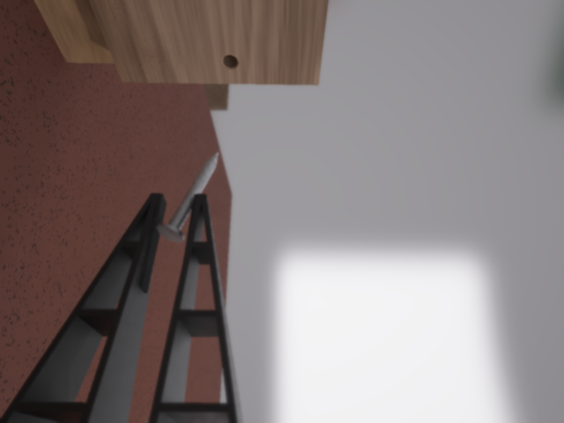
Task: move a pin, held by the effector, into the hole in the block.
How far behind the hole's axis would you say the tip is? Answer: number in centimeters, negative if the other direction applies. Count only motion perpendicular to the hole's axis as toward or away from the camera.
-0.25

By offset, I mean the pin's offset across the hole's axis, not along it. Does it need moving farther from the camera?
Yes.

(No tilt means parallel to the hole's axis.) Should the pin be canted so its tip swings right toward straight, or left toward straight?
Left

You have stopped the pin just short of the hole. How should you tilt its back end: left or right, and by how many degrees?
Right, 18°
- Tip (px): (217, 152)
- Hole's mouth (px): (230, 62)
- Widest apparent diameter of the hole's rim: 15 px
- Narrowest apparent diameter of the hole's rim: 12 px
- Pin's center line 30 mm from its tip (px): (174, 226)
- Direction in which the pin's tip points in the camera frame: [0.32, -0.79, 0.53]
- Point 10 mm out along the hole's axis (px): (228, 78)
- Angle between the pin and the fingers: 19°
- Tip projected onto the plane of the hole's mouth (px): (229, 56)
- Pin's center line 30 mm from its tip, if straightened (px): (207, 231)
